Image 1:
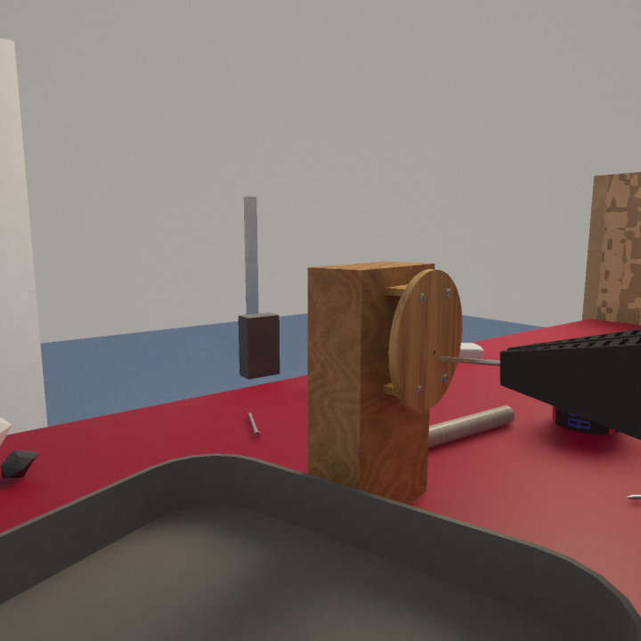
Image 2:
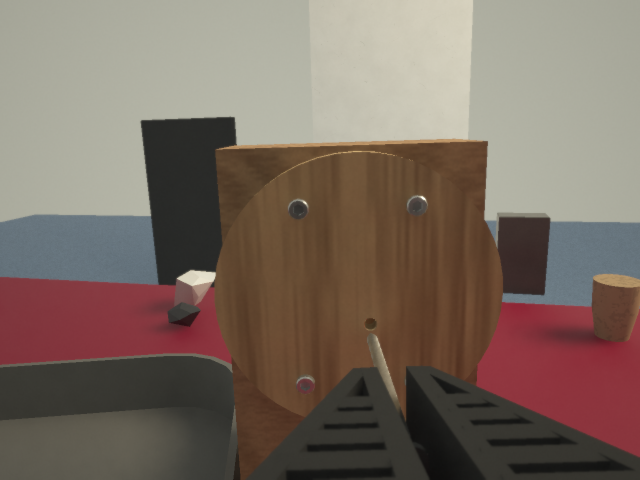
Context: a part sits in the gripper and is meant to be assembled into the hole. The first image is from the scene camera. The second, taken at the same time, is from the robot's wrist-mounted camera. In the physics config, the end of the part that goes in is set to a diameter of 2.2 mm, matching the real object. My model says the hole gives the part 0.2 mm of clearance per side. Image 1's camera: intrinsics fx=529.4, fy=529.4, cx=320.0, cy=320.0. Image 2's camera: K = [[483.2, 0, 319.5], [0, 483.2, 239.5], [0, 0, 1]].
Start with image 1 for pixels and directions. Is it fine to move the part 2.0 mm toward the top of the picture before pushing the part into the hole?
Not yet. Tilt the part's rear end 4.1° toward the bottom of the picture, pivoting on its tip. Then make that move, and guide it straight in.
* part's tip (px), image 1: (434, 358)
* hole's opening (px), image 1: (434, 353)
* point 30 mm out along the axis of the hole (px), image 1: (503, 364)
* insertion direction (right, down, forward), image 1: [-0.78, -0.10, 0.62]
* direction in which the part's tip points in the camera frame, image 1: [-0.78, -0.03, 0.63]
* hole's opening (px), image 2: (370, 324)
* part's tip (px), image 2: (370, 333)
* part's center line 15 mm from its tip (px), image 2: (379, 361)
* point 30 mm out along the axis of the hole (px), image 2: (391, 402)
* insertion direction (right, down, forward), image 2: [0.00, -0.22, 0.97]
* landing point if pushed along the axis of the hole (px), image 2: (370, 333)
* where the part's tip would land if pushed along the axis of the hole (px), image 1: (434, 358)
